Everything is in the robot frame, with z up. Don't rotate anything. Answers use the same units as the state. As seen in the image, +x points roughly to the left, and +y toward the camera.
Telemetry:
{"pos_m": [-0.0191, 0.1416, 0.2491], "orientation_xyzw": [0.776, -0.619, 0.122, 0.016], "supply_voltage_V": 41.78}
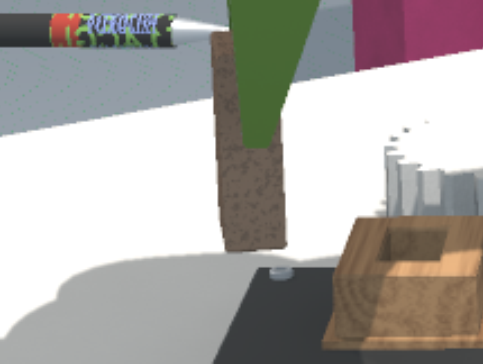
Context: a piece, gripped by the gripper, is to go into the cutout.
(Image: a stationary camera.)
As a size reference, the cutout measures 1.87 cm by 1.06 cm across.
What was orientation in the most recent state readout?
[0.776, -0.619, 0.122, 0.016]
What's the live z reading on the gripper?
0.2491
